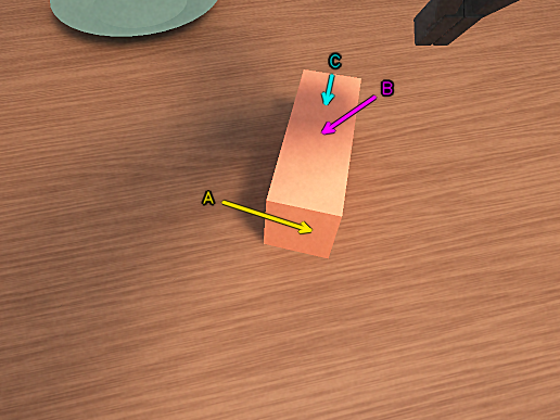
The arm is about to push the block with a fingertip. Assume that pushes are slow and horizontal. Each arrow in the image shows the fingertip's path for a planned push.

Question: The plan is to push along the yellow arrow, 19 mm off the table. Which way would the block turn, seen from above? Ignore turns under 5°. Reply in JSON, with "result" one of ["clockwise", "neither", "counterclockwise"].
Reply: {"result": "counterclockwise"}
